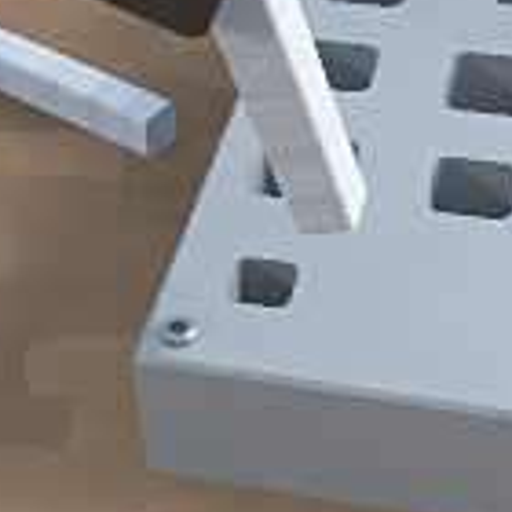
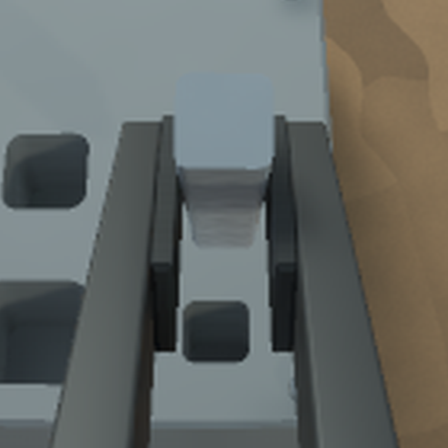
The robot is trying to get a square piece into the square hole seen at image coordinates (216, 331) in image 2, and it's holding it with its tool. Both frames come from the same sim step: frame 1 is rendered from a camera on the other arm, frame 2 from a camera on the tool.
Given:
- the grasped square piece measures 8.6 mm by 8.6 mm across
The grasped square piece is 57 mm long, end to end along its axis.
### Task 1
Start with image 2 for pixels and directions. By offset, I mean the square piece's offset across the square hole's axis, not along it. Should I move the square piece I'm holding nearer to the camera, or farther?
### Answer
I should move it nearer.
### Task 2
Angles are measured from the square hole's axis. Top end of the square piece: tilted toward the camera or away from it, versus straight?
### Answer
Toward
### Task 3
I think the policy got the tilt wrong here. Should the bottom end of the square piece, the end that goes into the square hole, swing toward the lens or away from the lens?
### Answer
toward
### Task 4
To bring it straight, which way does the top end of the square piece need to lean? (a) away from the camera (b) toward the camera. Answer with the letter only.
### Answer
a
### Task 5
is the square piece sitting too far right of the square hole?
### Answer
yes
